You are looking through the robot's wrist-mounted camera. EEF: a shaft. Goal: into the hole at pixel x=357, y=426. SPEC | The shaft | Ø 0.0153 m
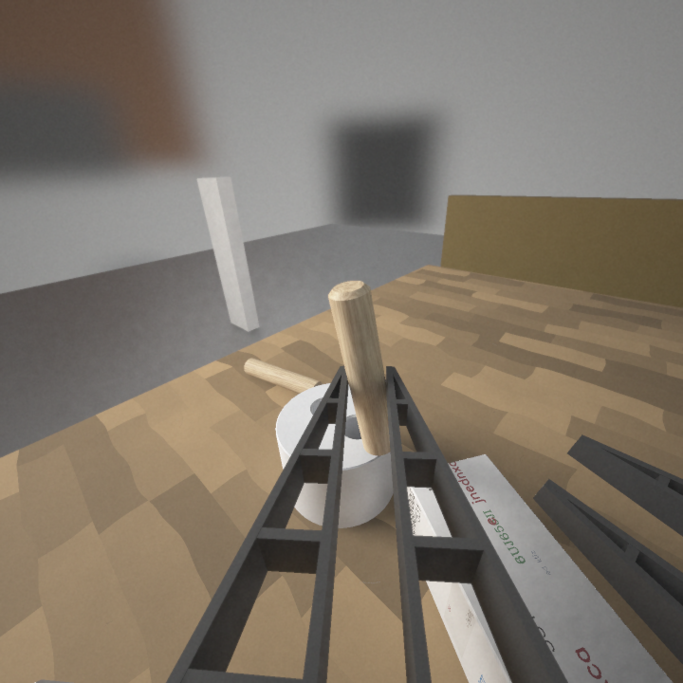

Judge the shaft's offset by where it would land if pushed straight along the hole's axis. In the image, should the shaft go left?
Yes
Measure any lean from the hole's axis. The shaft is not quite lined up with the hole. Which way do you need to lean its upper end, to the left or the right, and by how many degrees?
To the right, 9°
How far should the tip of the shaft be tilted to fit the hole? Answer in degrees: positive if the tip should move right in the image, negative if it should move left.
-9°
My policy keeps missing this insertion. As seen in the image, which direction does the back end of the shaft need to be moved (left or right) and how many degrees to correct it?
Right, 9 degrees
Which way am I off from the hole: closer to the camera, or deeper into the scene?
Closer to the camera.
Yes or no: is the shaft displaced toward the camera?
Yes
